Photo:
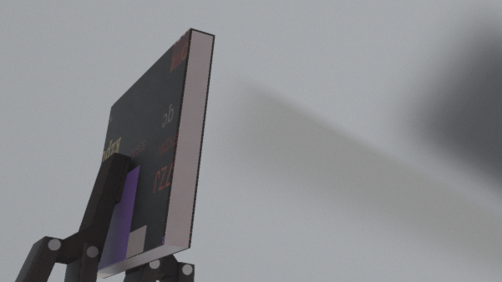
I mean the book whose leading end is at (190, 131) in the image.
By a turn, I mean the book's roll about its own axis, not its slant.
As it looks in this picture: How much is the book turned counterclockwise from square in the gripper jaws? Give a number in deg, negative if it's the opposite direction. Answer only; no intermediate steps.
4.7
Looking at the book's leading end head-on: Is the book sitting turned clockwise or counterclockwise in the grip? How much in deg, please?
Counterclockwise, 4.7°
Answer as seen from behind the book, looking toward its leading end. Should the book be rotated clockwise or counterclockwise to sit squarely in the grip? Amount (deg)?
Counterclockwise, 4.7°
